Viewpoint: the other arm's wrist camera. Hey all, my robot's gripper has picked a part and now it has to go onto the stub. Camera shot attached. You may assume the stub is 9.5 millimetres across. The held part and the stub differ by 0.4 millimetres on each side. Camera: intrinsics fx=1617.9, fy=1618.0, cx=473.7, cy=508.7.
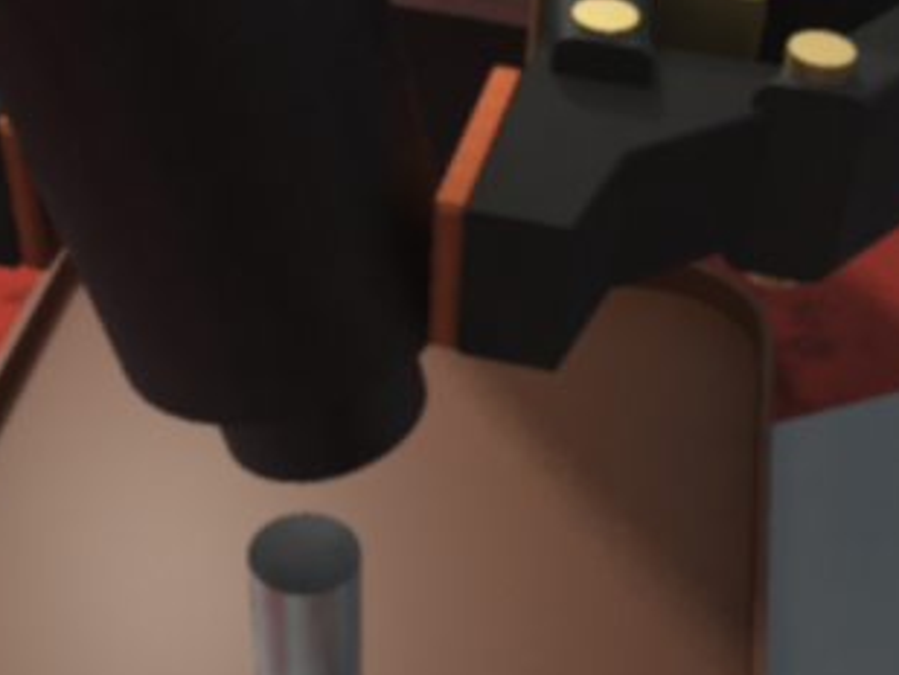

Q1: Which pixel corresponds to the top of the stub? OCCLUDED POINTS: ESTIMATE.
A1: x=304, y=553
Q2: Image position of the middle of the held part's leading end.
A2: x=326, y=413
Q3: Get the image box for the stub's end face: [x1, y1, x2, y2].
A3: [247, 512, 361, 595]
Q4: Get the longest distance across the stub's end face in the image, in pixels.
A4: 114 px
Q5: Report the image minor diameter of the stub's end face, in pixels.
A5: 82 px
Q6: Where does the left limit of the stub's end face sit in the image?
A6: x=247, y=554
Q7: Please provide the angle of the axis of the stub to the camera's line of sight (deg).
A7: 43 deg
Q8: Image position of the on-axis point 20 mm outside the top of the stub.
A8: x=298, y=368
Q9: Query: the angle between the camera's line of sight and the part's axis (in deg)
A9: 51 deg
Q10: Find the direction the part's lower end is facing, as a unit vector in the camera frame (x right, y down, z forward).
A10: [0.20, 0.70, 0.69]
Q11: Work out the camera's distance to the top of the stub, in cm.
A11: 13.5 cm
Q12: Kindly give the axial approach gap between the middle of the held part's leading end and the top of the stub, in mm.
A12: 15.8 mm
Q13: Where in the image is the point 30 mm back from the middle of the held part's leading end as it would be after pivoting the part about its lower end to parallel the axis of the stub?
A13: x=319, y=57
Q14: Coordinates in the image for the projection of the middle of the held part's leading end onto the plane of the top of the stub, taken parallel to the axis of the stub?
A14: x=329, y=555
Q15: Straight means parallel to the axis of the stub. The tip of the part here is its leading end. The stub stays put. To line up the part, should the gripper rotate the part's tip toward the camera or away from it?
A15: Rotate the tip 2° away from the camera.
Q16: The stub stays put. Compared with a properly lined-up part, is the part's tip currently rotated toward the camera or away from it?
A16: The tip is rotated 2° toward the camera.
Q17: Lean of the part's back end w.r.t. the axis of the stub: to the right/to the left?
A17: Left
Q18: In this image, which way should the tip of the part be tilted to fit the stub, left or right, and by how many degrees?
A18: Left, 14 degrees
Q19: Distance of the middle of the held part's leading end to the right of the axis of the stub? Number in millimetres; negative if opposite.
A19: 2.0
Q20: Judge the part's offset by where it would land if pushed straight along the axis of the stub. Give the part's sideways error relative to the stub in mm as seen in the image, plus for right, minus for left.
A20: +2.0 mm
